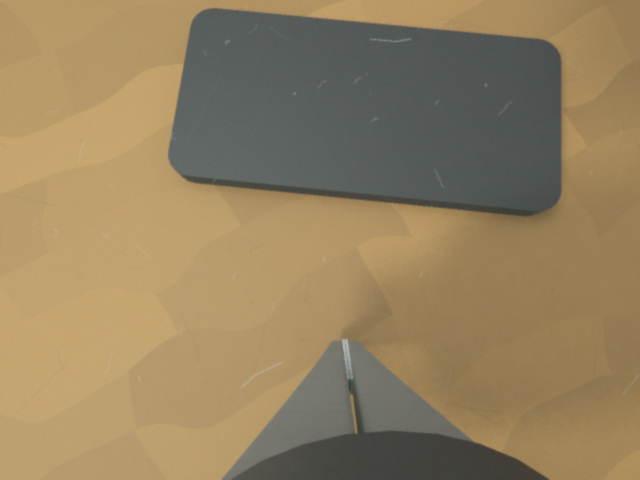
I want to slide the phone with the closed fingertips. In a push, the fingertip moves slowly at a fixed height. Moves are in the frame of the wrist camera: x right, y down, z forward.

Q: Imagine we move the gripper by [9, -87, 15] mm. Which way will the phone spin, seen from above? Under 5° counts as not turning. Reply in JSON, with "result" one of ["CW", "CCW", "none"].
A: {"result": "none"}

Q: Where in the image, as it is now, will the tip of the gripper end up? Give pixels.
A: [366, 111]

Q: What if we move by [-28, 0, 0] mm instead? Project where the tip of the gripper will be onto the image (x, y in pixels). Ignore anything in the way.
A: [264, 346]

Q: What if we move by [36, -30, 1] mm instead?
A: [446, 261]
